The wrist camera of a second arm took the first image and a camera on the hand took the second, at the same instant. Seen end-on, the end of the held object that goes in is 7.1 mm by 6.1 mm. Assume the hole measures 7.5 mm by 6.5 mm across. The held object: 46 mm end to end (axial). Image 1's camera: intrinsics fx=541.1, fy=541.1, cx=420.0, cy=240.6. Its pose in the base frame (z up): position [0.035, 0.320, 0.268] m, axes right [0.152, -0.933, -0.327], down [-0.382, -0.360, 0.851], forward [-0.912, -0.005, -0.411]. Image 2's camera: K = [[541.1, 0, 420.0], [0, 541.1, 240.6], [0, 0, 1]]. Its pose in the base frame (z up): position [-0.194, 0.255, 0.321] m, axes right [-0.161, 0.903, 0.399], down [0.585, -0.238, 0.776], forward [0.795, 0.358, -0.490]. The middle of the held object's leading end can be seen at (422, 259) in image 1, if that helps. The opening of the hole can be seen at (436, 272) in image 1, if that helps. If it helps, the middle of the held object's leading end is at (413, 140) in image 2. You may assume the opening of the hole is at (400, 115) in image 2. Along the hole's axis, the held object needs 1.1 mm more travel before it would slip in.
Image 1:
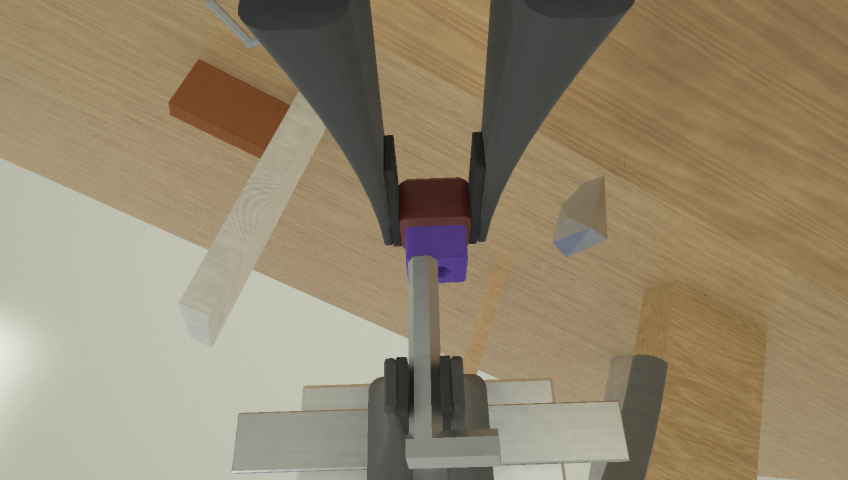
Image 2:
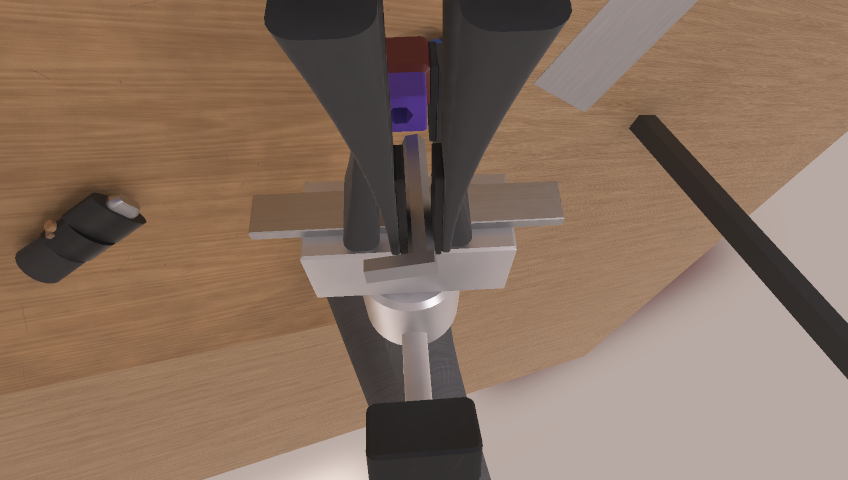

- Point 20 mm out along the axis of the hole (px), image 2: (402, 172)
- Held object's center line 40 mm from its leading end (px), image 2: (421, 256)
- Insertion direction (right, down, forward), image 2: [-0.05, -0.86, 0.50]
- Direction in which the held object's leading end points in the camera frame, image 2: [-0.06, -0.85, 0.53]
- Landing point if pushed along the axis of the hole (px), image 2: (413, 137)
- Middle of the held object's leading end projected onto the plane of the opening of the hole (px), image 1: (422, 255)
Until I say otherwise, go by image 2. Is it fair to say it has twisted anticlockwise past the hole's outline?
Yes
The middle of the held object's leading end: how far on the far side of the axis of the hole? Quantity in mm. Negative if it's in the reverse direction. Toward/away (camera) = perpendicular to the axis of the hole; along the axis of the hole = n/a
9.7
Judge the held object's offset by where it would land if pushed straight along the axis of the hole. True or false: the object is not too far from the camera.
False
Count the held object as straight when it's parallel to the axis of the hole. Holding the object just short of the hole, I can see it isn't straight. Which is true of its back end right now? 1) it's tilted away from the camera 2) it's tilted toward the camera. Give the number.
2
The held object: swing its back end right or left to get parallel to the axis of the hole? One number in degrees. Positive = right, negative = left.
-0.8
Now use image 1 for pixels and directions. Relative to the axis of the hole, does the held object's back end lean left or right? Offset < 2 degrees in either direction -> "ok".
ok
